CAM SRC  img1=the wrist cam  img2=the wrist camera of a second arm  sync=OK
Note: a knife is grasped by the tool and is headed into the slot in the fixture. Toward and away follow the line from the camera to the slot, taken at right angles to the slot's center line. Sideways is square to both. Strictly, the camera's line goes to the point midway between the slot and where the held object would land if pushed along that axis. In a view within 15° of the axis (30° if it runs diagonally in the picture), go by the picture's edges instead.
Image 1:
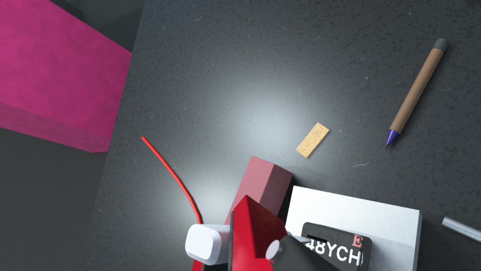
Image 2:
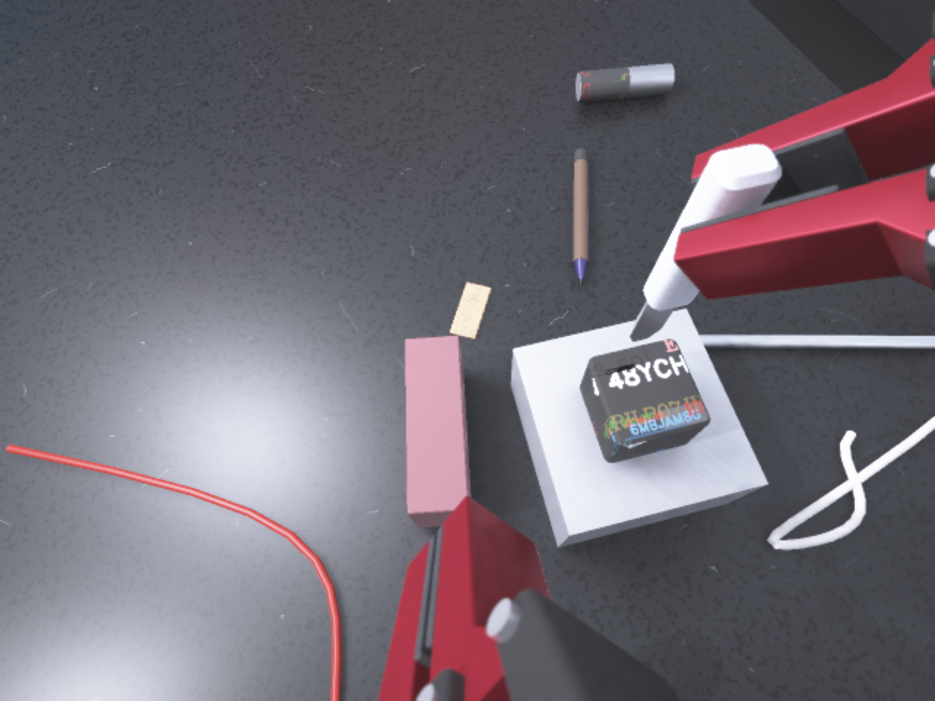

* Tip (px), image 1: (306, 238)
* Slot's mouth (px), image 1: (316, 238)
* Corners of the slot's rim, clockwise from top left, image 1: (307, 234), (327, 240), (326, 243), (306, 237)
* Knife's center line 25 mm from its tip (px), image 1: (289, 239)
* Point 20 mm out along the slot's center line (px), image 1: (306, 238)
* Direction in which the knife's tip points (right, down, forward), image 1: [0.55, 0.26, 0.80]
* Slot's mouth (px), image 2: (619, 369)
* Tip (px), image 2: (639, 339)
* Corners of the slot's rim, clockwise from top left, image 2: (603, 370), (634, 363), (636, 368), (605, 375)
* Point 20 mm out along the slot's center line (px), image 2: (629, 349)
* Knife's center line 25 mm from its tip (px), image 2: (657, 311)
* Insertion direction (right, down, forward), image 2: [0.03, 0.42, 0.91]
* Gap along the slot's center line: 27.3 mm
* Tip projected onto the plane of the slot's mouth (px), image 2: (625, 367)
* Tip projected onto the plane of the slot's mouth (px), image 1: (320, 239)

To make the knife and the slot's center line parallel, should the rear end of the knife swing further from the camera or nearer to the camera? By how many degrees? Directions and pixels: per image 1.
Nearer, 1°

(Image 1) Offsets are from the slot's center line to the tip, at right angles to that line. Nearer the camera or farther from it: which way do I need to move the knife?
Farther from it.

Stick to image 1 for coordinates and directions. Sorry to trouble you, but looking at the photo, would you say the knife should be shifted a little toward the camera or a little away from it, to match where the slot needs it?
away

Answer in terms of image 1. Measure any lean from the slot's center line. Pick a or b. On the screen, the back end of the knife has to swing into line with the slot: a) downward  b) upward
b

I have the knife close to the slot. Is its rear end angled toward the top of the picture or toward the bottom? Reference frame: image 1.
Bottom

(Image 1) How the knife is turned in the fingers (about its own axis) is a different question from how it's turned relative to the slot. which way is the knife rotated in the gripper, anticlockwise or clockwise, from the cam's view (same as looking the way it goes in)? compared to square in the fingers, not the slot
anticlockwise

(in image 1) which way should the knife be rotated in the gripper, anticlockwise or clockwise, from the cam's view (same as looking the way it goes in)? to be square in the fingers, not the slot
clockwise
